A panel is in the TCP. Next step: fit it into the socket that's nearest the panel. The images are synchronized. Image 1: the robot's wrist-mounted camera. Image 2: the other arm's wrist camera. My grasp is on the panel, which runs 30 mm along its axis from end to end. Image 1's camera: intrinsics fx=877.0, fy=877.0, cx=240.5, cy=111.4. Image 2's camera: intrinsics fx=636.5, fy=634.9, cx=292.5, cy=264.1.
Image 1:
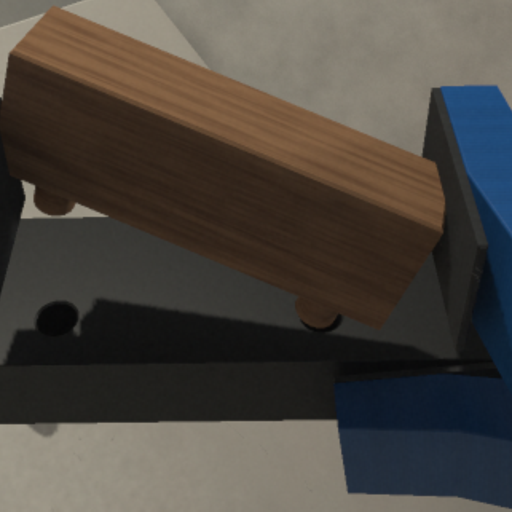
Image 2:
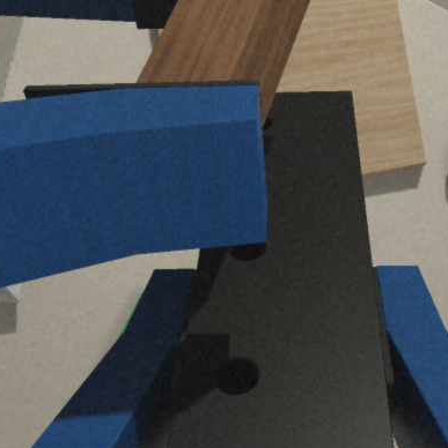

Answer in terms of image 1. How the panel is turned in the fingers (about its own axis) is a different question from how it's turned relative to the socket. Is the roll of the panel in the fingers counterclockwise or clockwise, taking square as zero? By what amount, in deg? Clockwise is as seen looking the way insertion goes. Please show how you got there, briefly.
Across its leading end, its midline runs from (35, 195) to (332, 320)
Square in the fingers, that would run from (20, 227) to (334, 284)
So it's rolled about 16° clockwise
Final answer: 16° clockwise

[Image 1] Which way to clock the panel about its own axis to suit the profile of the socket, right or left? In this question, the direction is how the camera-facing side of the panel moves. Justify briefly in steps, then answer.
Across its leading end, its midline runs from (35, 195) to (332, 320)
Matched to the socket, that would run from (21, 226) to (334, 286)
So it's rolled about 16° left
Final answer: right

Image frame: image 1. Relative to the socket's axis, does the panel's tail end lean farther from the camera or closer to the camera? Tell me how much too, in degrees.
4° closer

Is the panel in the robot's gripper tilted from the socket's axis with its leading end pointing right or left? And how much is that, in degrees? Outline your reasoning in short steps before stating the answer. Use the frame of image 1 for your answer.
Leading end at (183, 257)
20 mm back along its center line: (218, 164)
If it were straight, that would be at (173, 157)
The difference has a component of 43.6 px right
At about 7.39 px/mm, that's 43.6 / 7.39 = 5.9 mm
Its tail end leans asin(5.9 / 20) = 17° that way, so its leading end points left
Final answer: 17° left
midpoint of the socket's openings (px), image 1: (188, 316)
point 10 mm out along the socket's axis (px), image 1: (184, 274)
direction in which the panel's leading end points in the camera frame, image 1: [-0.28, 0.73, 0.62]
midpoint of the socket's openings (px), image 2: (252, 178)
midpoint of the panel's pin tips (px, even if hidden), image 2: (247, 119)
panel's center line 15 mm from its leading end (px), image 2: (237, 61)
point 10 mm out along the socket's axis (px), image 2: (249, 137)
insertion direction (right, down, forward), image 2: [0.03, 0.71, 0.70]
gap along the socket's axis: 13.9 mm
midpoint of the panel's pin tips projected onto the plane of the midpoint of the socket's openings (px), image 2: (252, 178)
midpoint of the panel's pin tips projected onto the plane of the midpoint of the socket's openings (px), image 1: (188, 316)
